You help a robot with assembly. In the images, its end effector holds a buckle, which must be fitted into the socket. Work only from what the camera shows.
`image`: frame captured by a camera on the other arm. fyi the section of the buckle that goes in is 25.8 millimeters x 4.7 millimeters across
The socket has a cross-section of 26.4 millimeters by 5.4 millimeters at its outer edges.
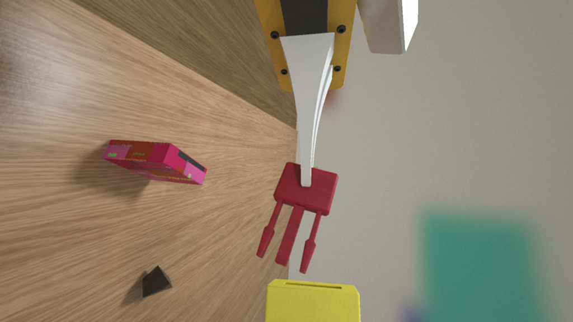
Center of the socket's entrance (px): [312, 285]
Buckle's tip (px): [280, 264]
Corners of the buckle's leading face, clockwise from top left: [255, 254], [305, 272], [305, 274], [257, 256]
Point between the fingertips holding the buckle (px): [306, 188]
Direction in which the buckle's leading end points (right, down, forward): [-0.33, 0.80, -0.49]
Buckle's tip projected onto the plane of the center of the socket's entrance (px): [279, 286]
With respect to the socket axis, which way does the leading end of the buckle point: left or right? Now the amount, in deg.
Left, 16°
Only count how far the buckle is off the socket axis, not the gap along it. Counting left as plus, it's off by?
14.9 mm
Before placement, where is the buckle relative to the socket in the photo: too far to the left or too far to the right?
It's too far to the left.
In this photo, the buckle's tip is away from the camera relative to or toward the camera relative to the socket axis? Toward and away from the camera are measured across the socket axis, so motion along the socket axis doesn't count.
Toward
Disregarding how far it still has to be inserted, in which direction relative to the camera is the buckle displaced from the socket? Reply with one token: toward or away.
toward
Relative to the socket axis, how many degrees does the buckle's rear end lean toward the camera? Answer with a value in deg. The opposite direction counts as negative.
-14
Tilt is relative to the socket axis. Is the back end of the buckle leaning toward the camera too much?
No
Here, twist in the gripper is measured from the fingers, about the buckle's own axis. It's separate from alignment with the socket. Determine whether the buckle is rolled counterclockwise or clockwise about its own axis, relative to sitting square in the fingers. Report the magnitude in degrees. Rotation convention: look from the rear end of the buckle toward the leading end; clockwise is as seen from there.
Clockwise, 3°
